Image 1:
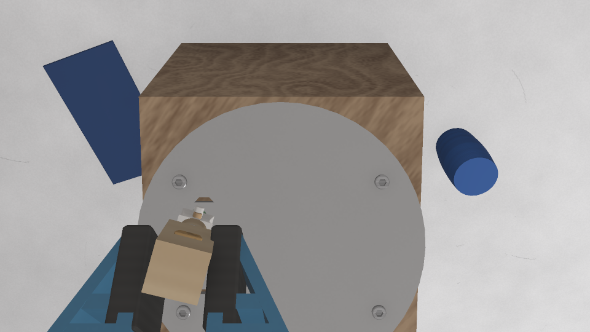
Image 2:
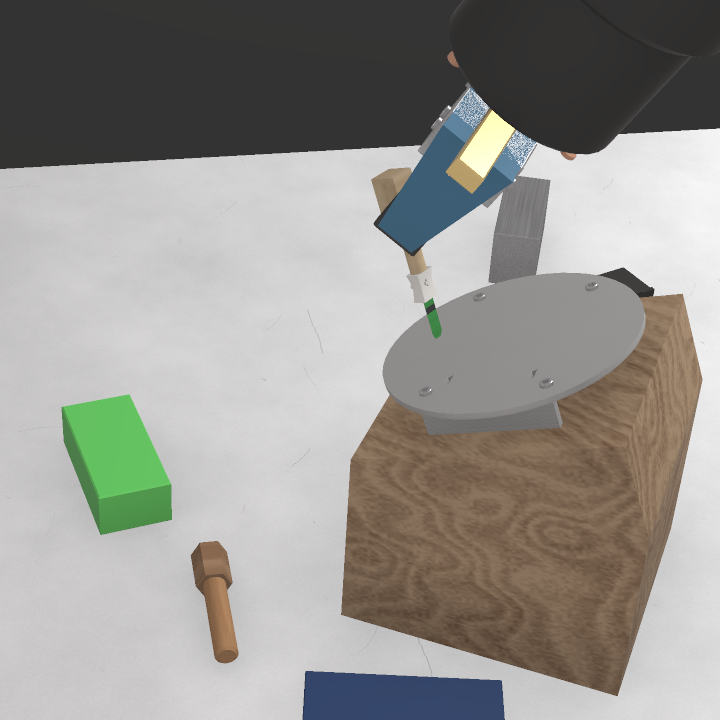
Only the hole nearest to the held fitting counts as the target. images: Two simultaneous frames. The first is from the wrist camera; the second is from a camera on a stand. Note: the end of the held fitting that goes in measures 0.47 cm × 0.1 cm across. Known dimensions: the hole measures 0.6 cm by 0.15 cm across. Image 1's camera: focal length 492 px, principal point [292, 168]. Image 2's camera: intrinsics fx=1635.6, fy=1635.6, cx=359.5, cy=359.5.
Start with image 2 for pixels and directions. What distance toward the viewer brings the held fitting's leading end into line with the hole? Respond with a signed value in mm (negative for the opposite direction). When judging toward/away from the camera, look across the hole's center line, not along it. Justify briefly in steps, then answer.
Image 2: tip at [437, 337], hole at [448, 380]
Image 1: tip at [199, 210], hole at [203, 199]
Let g be the gap along the axis, d the offset away from image 2's camera, and s the offset to the right in image 2
s ≈ 0.8 mm
In image 2 it looks 14.0 mm out along the axis: 0.88 g + 0.47 d = 14.0
In image 1 it looks 2.9 mm out along the axis: 0.26 g - 0.91 d + 0.34 s = 2.9
Solving: g = 15.1 mm, d = 1.4 mm
Answer: 1.4
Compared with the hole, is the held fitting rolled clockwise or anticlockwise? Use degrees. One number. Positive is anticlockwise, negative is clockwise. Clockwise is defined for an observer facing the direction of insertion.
-17
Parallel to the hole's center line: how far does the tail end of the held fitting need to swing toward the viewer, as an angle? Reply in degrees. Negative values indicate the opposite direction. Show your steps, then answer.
Tip at [437, 337]
50 mm back along its center line: [395, 191]
If it were straight, that would be at [394, 198]
The difference has a component of 7.3 px away from the viewer
At about 1.2 px/mm, that's 7.3 / 1.2 = 6.1 mm
Its tail end leans asin(6.1 / 50) = 7° that way, so its tip points toward the viewer
Answer: 7
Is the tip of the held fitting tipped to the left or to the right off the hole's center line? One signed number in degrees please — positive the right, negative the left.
-1
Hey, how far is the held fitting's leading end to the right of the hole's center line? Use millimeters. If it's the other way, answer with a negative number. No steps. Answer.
0.8
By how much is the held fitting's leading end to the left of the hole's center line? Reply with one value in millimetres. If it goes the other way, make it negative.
-0.8
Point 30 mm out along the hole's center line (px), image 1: [181, 223]
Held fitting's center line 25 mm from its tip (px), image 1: [192, 230]
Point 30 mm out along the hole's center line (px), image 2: [423, 300]
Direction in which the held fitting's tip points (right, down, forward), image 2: [0.28, 0.90, 0.34]
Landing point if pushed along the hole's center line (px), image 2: [450, 377]
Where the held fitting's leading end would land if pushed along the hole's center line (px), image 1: [209, 200]
